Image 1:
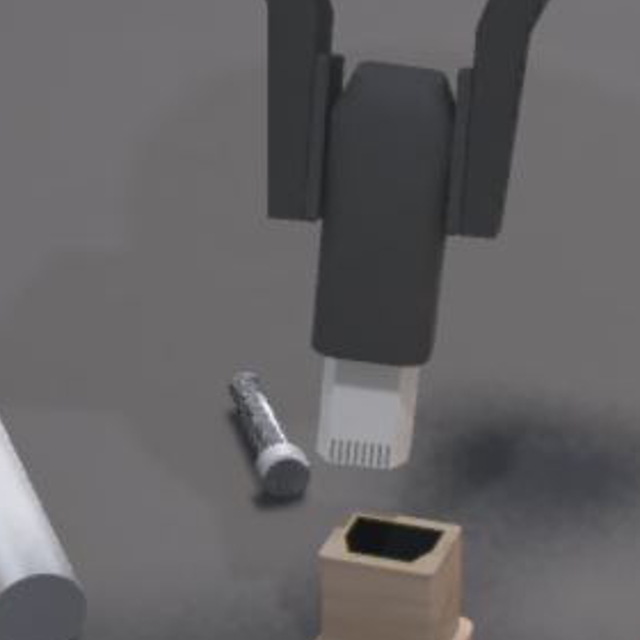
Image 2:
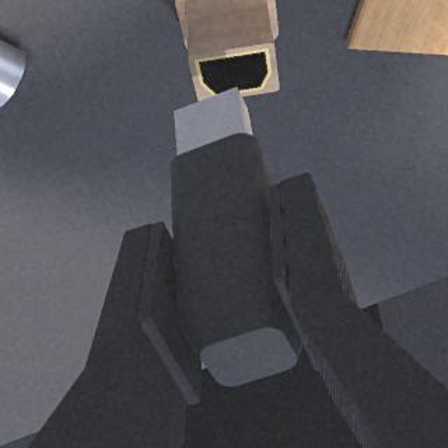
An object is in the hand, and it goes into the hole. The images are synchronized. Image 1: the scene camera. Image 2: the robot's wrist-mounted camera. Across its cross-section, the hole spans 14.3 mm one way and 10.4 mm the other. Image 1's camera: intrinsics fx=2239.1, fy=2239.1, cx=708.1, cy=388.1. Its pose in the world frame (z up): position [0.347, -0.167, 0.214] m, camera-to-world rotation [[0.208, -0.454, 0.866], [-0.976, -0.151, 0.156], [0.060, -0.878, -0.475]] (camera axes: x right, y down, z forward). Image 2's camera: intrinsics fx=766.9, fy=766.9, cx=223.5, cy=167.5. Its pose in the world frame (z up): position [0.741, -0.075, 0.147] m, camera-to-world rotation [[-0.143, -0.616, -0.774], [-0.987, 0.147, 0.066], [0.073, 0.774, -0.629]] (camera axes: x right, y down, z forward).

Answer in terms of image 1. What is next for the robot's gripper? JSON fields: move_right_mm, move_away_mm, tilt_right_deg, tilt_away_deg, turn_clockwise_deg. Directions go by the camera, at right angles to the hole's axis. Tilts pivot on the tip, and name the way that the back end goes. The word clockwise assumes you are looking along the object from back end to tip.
{"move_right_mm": 4.1, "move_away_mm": -3.6, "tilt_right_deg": -6, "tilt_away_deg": -9, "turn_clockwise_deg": 13}
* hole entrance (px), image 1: (390, 540)
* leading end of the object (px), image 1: (362, 455)
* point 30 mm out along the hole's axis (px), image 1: (389, 368)
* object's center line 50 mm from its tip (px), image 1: (394, 135)
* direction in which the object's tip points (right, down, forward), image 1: [-0.14, 0.94, 0.32]
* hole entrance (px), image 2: (234, 74)
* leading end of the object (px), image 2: (214, 116)
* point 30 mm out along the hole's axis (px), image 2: (247, 183)
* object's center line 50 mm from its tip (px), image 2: (241, 308)
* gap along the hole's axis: 13.2 mm
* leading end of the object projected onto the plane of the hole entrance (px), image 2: (210, 71)
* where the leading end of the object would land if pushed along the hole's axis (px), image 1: (363, 528)
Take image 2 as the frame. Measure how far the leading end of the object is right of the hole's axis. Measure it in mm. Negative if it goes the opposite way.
-5.2
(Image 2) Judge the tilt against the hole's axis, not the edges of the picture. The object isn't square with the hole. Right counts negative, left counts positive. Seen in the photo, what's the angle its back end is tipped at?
-2°
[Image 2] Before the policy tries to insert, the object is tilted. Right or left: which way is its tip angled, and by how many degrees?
Left, 2 degrees
